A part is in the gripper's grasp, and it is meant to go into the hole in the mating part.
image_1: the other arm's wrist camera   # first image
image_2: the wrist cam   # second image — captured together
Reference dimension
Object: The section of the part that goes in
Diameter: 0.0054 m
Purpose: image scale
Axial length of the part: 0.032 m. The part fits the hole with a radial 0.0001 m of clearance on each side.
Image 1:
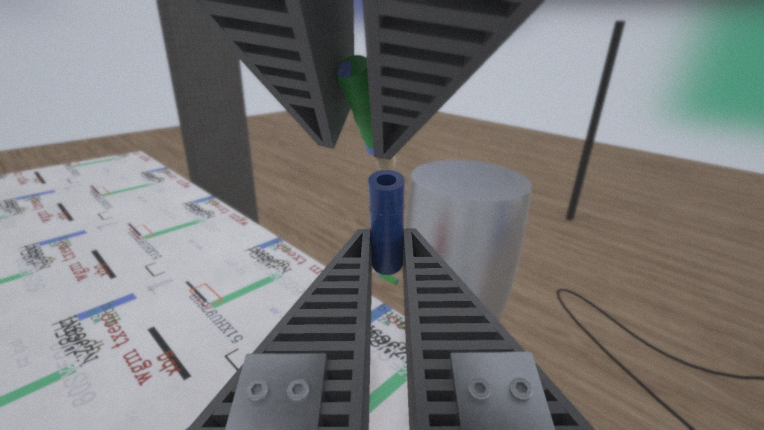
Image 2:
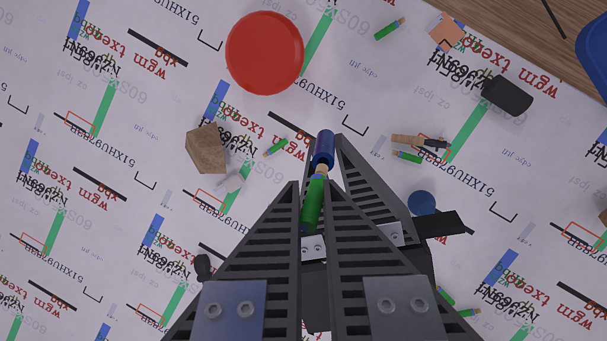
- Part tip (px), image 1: x=386, y=163
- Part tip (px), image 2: x=322, y=167
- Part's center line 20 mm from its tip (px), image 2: x=313, y=201
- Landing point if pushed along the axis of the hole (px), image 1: x=386, y=179
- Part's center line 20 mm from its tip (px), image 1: x=367, y=109
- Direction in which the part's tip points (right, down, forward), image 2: [0.22, -0.70, 0.68]
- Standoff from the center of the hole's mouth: 5.6 mm
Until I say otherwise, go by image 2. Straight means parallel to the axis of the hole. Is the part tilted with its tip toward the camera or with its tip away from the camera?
It's tilted 21° with its tip toward the camera.
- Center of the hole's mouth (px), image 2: x=322, y=162
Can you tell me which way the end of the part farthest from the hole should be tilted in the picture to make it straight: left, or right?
Right
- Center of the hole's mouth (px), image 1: x=386, y=179
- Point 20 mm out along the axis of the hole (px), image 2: x=320, y=182
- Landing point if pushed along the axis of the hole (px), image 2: x=323, y=162
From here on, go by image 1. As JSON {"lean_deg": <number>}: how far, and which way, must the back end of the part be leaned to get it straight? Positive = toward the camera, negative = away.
{"lean_deg": -18}
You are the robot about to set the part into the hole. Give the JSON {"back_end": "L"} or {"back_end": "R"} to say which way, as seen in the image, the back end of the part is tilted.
{"back_end": "L"}
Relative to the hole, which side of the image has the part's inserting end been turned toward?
Right
